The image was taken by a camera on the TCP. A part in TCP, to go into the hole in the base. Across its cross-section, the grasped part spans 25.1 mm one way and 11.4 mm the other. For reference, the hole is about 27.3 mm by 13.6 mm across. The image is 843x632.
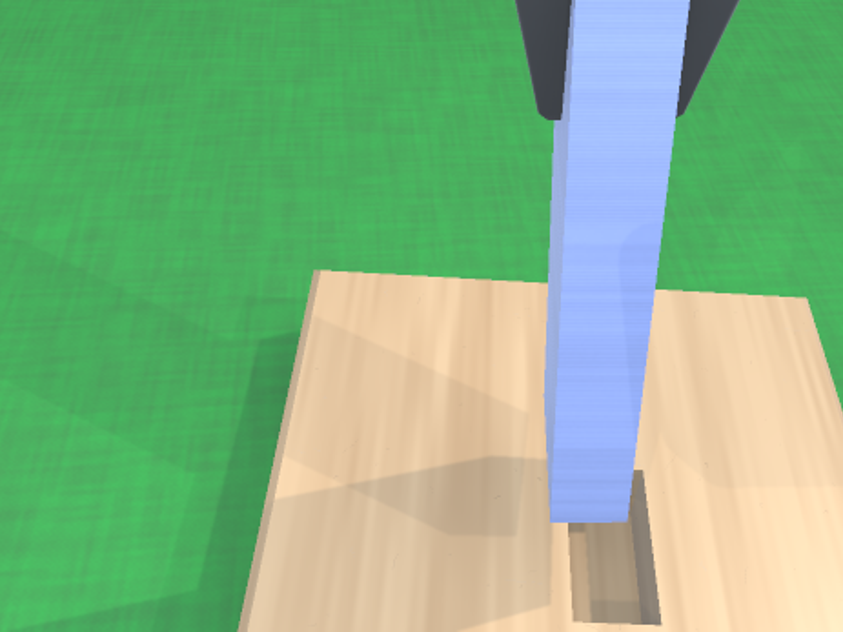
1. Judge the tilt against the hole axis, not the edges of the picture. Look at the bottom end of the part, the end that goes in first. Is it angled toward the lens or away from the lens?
toward
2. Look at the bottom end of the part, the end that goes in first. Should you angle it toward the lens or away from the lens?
away
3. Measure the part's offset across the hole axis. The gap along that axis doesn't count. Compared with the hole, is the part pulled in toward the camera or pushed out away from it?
Pushed out
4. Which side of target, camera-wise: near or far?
Far.
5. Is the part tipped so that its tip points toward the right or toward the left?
Its tip points toward the right.
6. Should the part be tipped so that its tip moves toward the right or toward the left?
Its tip should move toward the left.
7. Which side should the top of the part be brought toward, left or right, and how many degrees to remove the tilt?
Right, 6°
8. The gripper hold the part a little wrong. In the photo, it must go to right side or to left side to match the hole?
Right side
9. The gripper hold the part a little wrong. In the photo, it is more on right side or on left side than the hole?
Left side
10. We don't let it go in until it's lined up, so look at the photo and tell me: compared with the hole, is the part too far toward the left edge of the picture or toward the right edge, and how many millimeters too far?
Toward the left edge, 7.5 mm
